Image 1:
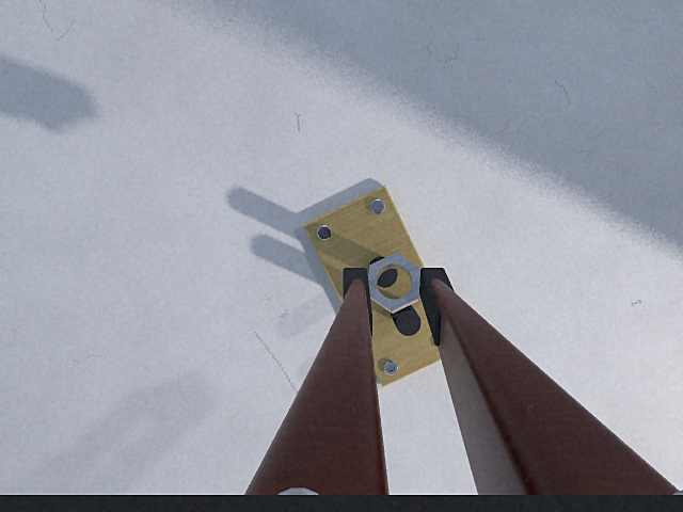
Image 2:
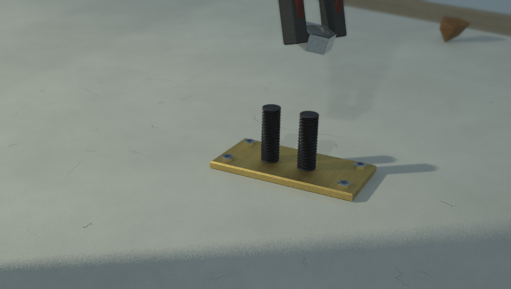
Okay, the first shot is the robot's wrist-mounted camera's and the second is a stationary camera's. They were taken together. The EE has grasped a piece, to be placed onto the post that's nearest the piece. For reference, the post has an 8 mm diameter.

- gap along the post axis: 27 mm
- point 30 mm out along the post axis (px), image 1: (393, 287)
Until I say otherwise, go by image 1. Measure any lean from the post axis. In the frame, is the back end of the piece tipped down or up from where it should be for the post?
up
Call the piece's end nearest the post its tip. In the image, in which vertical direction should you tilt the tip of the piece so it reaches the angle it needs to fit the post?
Up
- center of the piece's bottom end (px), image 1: (394, 285)
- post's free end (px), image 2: (309, 113)
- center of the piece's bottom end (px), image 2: (312, 46)
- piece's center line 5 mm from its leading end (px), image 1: (394, 282)
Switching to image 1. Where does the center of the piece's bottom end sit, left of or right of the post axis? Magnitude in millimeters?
0 mm
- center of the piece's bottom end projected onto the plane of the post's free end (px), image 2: (308, 114)
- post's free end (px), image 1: (385, 275)
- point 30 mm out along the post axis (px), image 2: (313, 38)
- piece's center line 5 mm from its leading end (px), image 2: (316, 34)
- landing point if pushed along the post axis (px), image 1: (386, 274)
